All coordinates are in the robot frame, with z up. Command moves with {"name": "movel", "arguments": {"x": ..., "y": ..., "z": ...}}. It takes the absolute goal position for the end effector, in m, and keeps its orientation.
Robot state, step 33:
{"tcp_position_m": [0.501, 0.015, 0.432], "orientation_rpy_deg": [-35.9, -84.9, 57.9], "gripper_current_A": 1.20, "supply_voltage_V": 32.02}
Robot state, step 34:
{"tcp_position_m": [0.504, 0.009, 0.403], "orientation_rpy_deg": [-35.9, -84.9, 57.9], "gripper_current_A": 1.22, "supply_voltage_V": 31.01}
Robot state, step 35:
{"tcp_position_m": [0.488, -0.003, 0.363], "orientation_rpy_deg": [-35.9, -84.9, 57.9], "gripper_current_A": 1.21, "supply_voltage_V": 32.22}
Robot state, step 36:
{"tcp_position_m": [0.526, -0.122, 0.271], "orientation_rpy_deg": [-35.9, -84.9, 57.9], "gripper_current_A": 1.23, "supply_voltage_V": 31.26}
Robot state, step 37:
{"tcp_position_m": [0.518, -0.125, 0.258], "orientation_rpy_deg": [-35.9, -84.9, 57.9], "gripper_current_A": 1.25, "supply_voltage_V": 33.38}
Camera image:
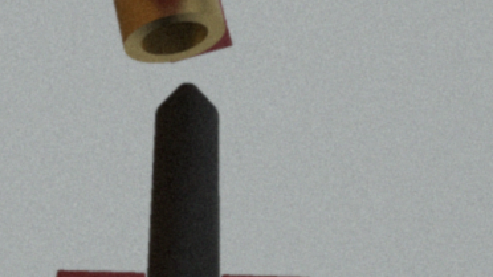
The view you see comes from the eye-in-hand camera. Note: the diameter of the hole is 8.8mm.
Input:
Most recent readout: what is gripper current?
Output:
1.25 A

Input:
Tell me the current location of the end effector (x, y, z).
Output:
[0.518, -0.125, 0.258]
